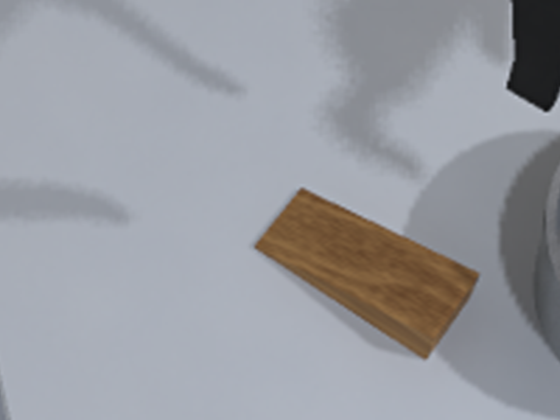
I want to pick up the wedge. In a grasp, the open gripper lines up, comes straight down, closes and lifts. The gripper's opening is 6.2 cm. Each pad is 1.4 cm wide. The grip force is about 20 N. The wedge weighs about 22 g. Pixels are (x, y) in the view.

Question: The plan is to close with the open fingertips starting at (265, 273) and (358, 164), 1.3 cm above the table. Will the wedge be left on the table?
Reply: Yes
